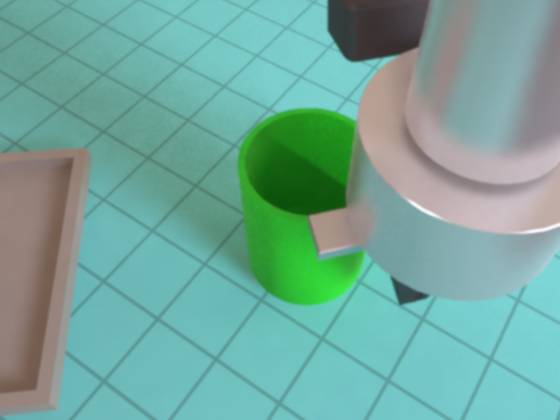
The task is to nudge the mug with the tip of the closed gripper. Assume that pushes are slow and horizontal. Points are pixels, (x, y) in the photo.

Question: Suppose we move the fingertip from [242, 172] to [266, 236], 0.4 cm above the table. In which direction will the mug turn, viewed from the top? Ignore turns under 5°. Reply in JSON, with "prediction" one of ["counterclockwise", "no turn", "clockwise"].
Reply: {"prediction": "counterclockwise"}
